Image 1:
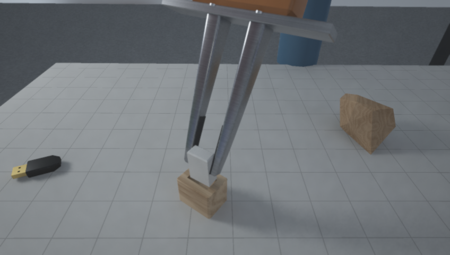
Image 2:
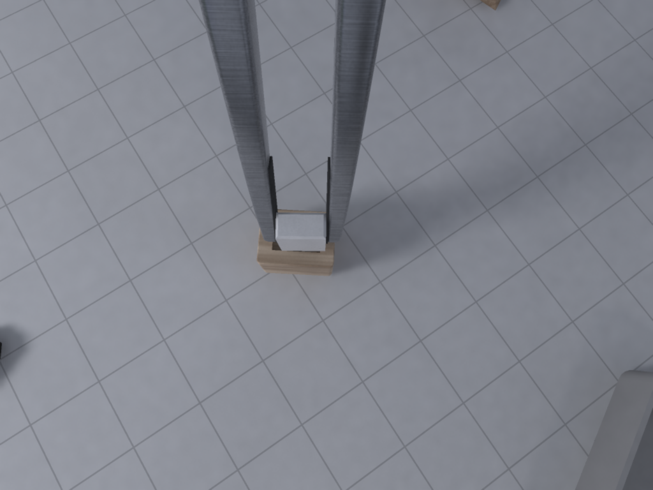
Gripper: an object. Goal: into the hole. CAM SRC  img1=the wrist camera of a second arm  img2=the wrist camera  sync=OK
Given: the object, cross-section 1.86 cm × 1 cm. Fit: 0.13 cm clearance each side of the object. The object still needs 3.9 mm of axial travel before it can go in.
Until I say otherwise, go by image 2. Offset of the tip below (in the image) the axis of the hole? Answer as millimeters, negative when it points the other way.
2.0
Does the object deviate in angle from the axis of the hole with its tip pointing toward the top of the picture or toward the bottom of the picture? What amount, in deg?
Up, 2°
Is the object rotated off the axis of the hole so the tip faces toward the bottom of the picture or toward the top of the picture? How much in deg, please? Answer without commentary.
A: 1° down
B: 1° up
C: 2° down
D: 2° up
D
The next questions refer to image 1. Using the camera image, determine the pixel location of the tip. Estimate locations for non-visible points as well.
[203, 178]
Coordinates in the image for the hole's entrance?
[202, 178]
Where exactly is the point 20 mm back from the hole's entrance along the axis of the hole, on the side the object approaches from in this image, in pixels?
[201, 160]
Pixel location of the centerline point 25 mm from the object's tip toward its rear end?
[201, 155]
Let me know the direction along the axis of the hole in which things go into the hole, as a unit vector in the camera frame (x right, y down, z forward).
[-0.01, 0.80, 0.59]
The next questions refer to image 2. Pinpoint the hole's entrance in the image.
[296, 237]
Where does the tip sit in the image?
[303, 239]
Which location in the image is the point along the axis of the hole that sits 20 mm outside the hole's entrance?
[294, 225]
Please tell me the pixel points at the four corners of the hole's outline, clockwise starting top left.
[274, 222], [321, 225], [320, 252], [271, 250]
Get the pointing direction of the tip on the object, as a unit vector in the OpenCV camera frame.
[-0.02, 0.18, 0.98]
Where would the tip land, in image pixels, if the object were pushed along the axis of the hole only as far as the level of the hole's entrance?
[304, 241]
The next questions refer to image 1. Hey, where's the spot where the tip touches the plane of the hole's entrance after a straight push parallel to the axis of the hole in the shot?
[203, 181]
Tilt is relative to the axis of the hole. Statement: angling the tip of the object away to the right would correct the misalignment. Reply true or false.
false
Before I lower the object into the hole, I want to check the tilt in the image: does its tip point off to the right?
Yes
